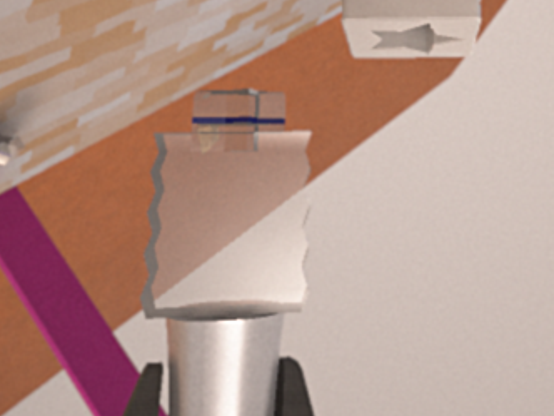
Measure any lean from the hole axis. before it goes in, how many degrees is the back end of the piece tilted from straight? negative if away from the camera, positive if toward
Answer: -8°
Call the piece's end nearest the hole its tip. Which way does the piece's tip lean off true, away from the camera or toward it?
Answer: Toward
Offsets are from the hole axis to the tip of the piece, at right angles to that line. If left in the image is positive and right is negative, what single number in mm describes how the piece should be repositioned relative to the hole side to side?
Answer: -29.6 mm
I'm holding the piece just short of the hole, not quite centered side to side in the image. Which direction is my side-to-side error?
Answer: Leftward.
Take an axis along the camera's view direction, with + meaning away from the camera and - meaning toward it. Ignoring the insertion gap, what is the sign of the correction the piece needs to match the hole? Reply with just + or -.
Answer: -
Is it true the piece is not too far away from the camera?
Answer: No
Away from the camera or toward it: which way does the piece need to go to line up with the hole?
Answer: toward
